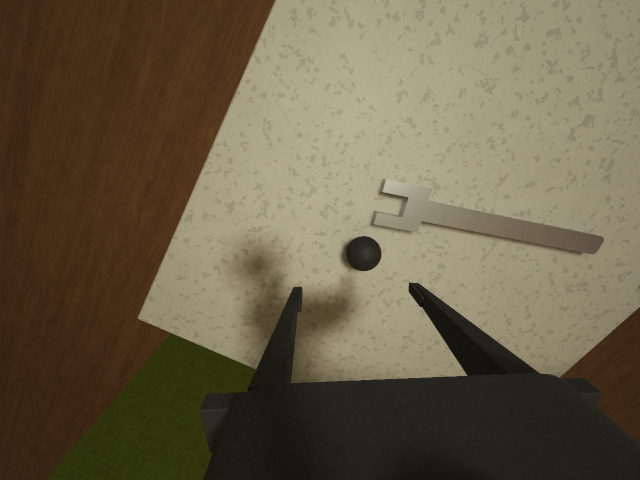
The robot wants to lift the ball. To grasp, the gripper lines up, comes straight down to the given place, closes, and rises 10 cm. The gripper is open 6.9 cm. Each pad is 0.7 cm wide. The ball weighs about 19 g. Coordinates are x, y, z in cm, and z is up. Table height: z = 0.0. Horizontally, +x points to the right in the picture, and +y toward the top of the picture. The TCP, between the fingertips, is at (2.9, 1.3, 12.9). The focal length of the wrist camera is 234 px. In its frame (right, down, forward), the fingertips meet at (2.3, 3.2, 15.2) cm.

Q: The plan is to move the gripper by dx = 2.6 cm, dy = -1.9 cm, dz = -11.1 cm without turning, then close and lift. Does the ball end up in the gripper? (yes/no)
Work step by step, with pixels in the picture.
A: Open fingertips: (331, 255) and (392, 253)
Their height above the table: 1.8 cm
Way in: clear.
The fingers overlap it by 2.1 cm from their tips.
Width at the pads: 3.9 cm
Once gripped, the pads press on it head-on.
Weight: about 19 g
Center of mass: (363, 253), 0.1 cm horizontally from the middle of where it's gripped
The pads can hold that.
Answer: yes
